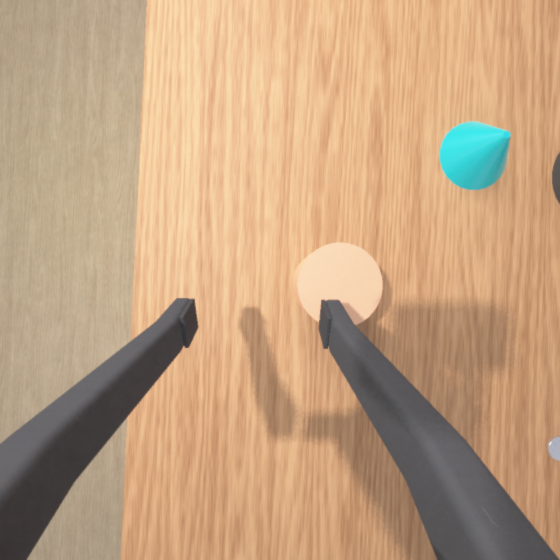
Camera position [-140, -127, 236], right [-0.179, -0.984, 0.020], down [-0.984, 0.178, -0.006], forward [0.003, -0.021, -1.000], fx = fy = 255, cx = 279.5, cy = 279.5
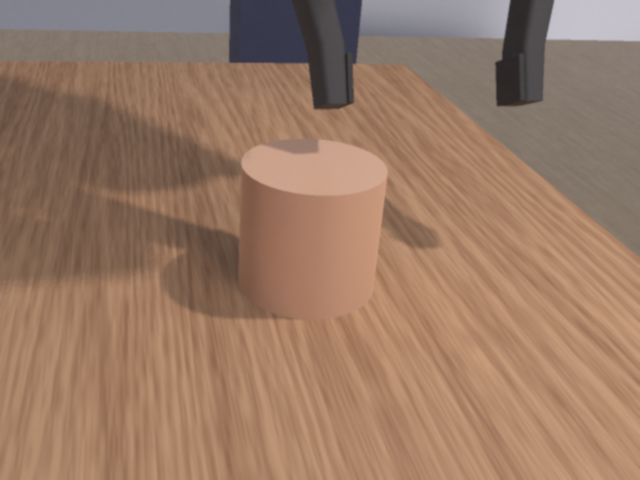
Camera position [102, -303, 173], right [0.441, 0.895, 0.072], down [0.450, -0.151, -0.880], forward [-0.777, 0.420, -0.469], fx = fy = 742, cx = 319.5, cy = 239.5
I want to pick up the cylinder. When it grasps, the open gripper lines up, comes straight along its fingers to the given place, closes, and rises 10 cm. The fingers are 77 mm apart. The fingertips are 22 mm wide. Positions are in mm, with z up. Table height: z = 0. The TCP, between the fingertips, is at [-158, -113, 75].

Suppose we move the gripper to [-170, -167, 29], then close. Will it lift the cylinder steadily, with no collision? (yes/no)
yes

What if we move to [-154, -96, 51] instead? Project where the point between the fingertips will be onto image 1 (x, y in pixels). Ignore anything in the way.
[235, 307]

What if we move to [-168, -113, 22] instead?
[264, 317]

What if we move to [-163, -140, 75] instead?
[300, 312]

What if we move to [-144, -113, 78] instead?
[253, 290]

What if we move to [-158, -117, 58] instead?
[265, 309]

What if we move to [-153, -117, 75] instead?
[262, 304]

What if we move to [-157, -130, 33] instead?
[282, 300]

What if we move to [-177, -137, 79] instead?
[301, 337]
